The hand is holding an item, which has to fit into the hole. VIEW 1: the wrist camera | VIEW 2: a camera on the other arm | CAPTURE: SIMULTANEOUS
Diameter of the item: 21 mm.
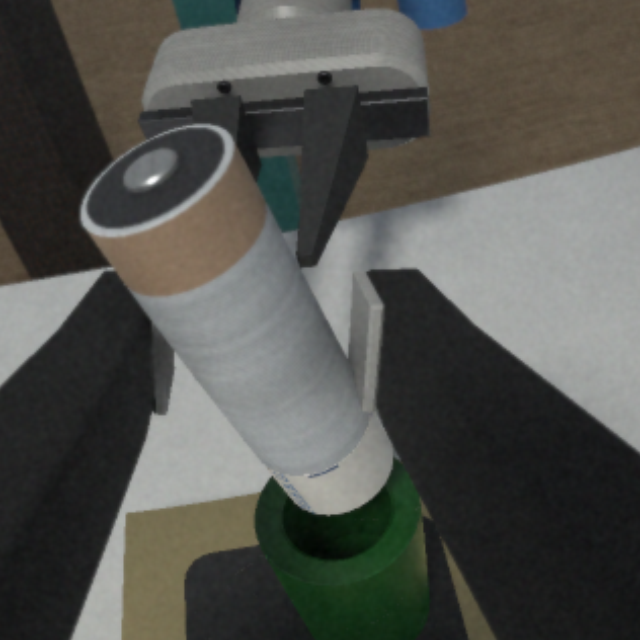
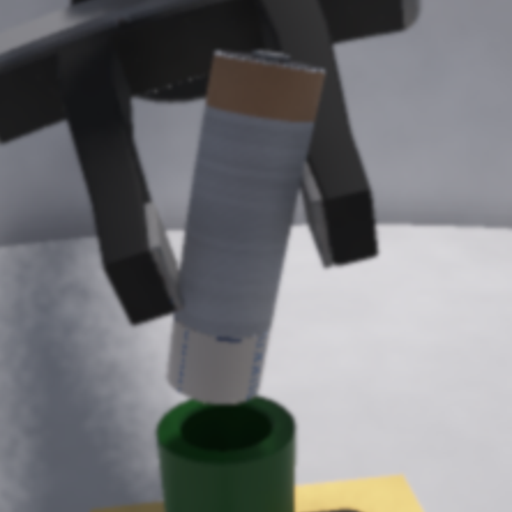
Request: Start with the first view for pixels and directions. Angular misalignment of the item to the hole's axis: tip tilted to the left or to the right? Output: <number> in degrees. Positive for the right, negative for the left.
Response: 9.5
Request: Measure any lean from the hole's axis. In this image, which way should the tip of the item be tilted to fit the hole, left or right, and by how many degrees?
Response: Left, 9.5 degrees
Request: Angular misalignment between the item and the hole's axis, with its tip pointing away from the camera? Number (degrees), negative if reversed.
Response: -2.1
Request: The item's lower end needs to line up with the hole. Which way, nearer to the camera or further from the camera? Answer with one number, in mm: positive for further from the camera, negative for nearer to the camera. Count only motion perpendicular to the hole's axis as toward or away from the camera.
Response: -2
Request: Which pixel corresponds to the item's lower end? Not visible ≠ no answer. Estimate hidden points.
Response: [338, 465]
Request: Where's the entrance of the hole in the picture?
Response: [336, 509]
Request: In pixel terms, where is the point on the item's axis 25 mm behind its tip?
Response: [289, 391]
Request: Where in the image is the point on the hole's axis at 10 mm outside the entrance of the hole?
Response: [328, 486]
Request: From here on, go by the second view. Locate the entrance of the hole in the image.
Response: [225, 424]
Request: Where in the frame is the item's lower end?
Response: [213, 381]
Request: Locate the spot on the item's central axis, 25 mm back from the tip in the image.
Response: [229, 275]
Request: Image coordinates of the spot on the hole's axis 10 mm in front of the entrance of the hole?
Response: [224, 386]
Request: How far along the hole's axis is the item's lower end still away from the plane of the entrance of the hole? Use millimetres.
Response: 13 mm
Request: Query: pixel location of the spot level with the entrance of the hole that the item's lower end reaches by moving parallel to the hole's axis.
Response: [215, 430]
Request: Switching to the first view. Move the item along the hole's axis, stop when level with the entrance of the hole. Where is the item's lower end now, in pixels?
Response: [347, 496]
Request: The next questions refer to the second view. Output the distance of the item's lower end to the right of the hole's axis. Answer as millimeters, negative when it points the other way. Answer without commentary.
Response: -2
